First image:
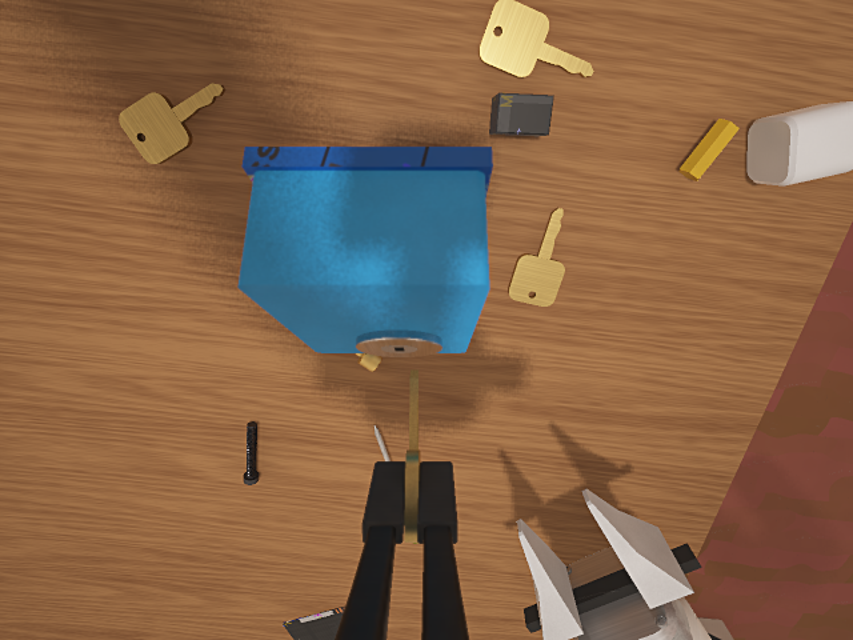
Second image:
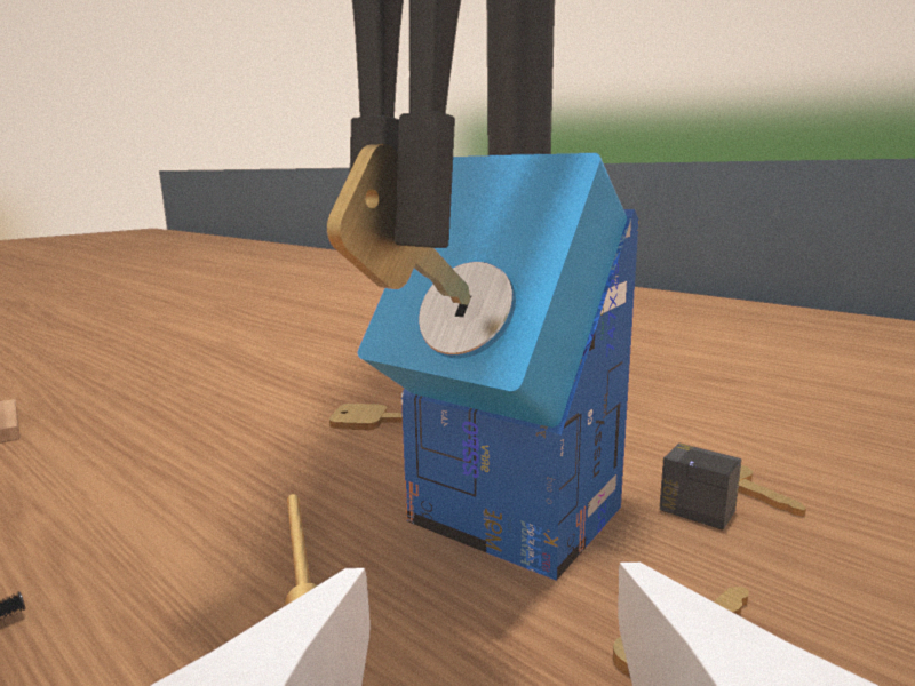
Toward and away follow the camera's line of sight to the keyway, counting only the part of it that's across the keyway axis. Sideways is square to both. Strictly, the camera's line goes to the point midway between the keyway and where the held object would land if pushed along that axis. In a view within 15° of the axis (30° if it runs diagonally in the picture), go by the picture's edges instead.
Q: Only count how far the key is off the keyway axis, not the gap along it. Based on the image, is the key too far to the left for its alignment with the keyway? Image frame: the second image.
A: No
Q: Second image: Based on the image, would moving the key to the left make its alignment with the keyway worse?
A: No
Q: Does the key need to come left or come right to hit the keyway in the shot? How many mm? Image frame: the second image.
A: Left, 1.4 mm
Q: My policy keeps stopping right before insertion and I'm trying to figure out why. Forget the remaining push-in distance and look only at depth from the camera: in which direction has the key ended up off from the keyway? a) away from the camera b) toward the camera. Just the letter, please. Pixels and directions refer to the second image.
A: b
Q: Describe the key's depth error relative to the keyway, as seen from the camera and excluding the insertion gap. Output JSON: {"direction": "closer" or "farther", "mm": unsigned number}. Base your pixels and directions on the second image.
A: {"direction": "closer", "mm": 5.3}
